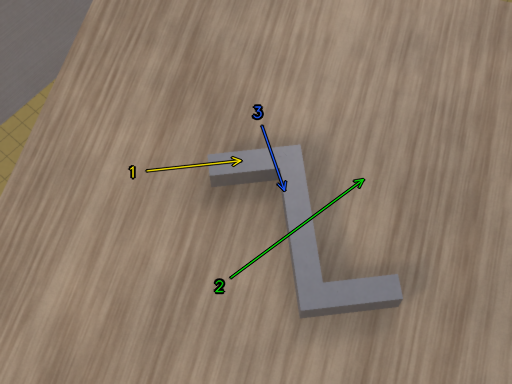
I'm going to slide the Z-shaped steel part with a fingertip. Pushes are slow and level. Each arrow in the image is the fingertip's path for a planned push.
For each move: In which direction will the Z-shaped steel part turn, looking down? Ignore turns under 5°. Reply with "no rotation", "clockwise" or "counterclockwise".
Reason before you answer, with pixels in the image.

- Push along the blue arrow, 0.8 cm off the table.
Center of mass: (300, 228)
Path: (262, 126) to (284, 190)
Looking along the push, its line passes 0.1 cm right of the center of mass.
That leaves almost no lever to turn it.
Answer: no rotation
